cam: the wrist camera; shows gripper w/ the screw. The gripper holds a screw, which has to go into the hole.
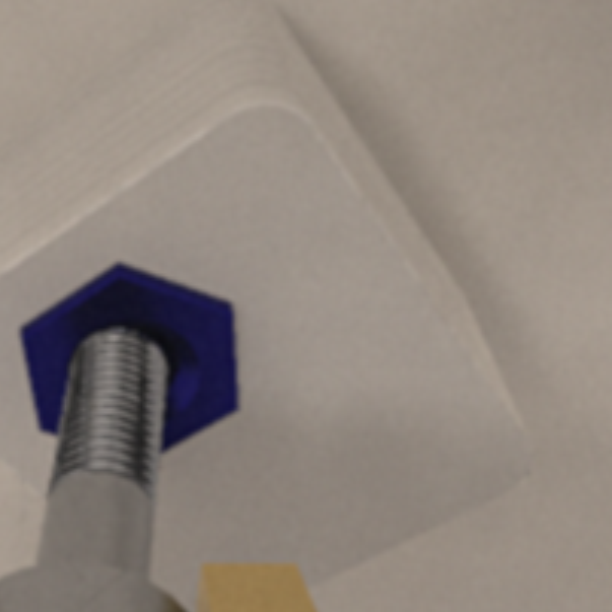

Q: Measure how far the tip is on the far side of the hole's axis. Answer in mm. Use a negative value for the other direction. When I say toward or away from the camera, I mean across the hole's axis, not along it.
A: -2.0

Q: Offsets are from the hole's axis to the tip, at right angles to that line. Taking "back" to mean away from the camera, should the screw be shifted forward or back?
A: back

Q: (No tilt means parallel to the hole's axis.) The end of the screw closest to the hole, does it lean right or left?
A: It leans right.

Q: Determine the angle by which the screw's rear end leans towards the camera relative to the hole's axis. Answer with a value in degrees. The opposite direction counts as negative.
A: 3.2

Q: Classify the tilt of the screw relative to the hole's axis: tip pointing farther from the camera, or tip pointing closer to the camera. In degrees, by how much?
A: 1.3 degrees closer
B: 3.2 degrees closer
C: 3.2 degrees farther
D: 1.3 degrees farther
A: C
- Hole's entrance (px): (132,376)
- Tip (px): (119,367)
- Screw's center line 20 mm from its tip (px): (103,488)
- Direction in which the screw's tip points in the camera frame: [0.10, -0.61, 0.78]
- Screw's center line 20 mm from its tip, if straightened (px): (125,497)
